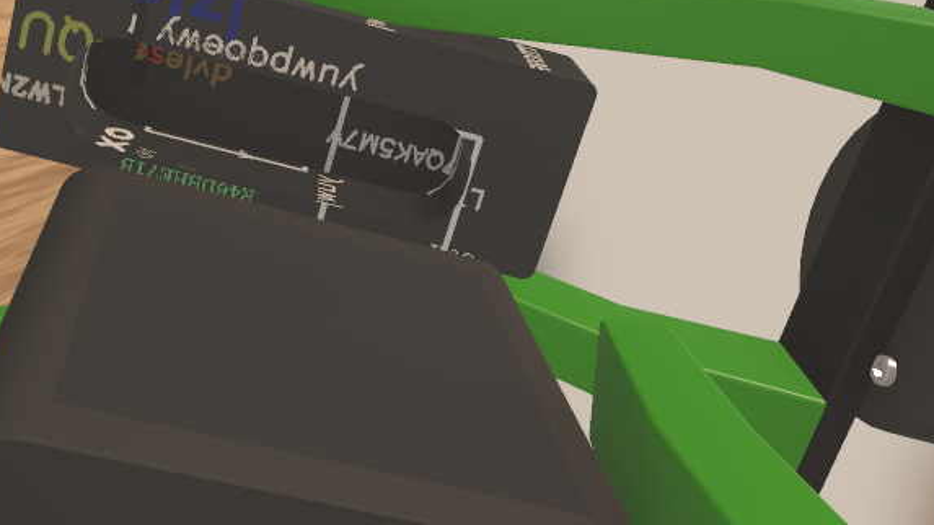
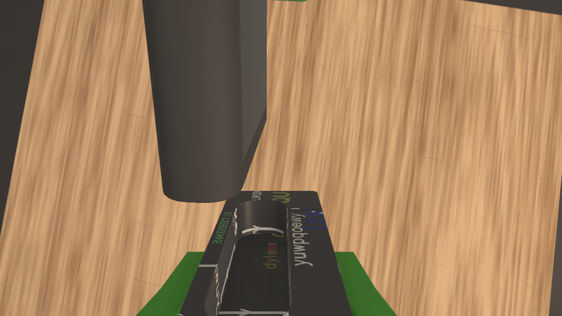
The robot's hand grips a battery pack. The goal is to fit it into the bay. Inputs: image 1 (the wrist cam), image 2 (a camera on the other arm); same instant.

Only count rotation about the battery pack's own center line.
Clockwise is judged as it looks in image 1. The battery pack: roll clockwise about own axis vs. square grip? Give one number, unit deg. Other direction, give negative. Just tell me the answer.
17

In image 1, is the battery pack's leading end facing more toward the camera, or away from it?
away
